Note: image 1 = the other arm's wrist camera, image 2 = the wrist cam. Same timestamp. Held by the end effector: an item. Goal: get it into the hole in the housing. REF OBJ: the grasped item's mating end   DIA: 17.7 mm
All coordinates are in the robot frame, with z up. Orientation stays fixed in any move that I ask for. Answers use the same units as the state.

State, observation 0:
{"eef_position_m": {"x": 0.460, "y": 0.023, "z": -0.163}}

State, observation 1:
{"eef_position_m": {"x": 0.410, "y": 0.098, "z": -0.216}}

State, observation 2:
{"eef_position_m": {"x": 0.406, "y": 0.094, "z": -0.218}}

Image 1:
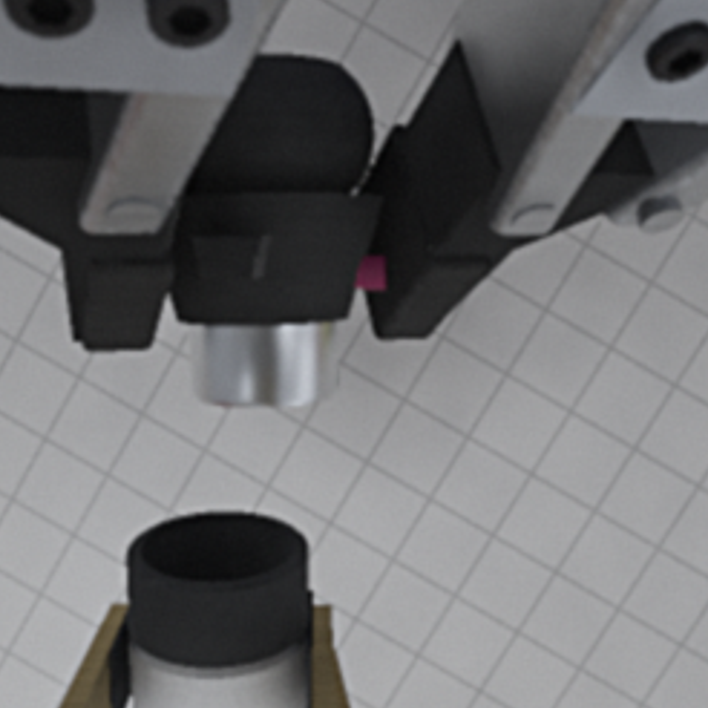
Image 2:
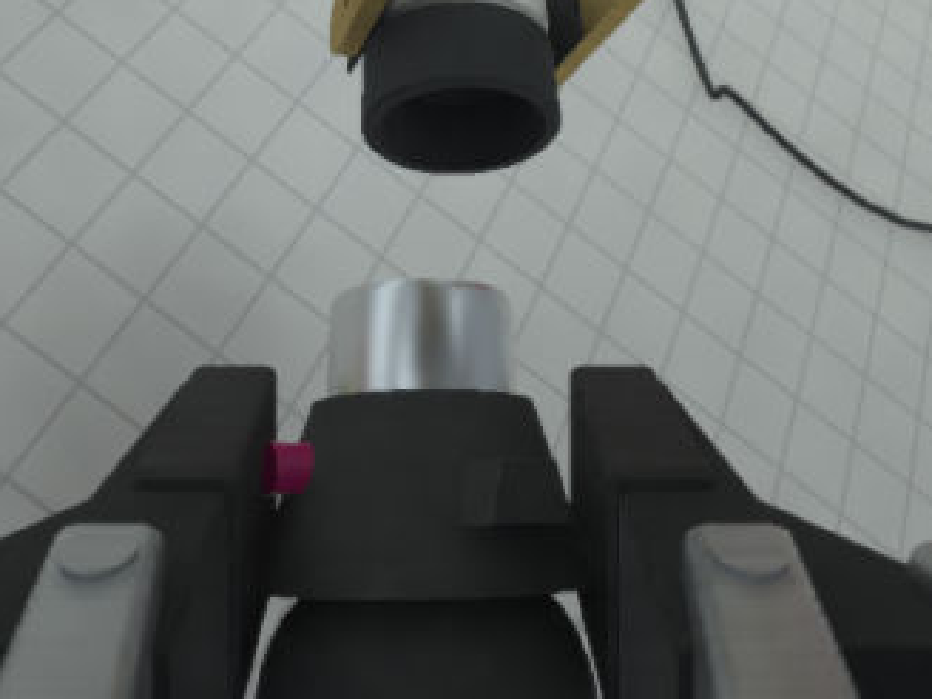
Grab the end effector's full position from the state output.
{"x": 0.406, "y": 0.094, "z": -0.218}

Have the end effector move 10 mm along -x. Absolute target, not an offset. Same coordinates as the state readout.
{"x": 0.396, "y": 0.094, "z": -0.218}
